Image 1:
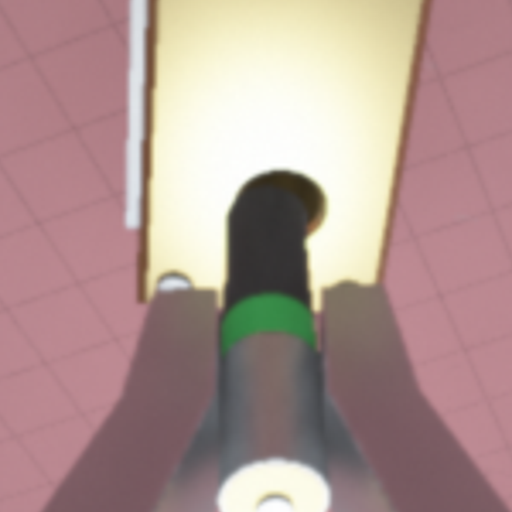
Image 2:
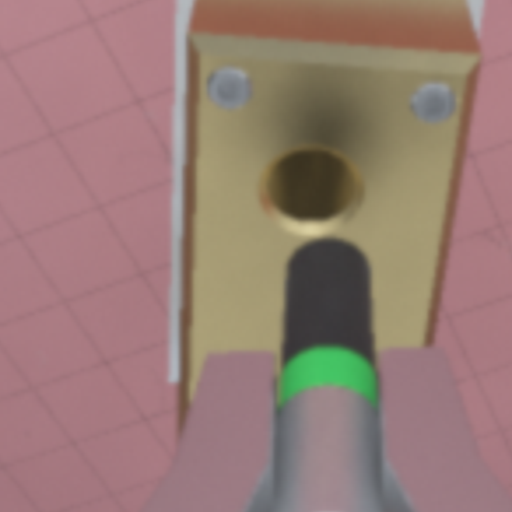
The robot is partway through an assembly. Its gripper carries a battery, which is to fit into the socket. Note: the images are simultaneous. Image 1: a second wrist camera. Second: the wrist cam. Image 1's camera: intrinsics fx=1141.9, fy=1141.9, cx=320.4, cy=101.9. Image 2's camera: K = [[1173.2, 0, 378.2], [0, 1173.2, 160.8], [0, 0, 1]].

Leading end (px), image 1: (265, 218)
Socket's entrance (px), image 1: (280, 208)
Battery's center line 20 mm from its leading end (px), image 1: (268, 326)
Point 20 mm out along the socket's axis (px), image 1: (283, 306)
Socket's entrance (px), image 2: (311, 191)
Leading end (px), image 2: (328, 270)
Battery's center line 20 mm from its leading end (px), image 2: (328, 380)
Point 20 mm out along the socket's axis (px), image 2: (310, 287)
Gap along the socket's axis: 9.5 mm
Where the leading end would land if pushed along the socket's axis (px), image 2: (327, 226)
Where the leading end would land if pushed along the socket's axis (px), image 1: (264, 175)

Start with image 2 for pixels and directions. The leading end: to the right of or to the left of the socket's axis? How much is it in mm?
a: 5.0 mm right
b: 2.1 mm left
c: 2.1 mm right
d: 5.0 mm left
c

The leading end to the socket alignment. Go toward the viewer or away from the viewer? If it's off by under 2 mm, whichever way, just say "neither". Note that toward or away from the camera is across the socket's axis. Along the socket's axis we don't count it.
Toward

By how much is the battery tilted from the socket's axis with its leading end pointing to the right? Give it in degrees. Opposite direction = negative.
1

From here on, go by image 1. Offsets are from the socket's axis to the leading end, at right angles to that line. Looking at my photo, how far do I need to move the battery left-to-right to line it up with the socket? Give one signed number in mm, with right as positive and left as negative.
+2.0 mm

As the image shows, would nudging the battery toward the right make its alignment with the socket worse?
No
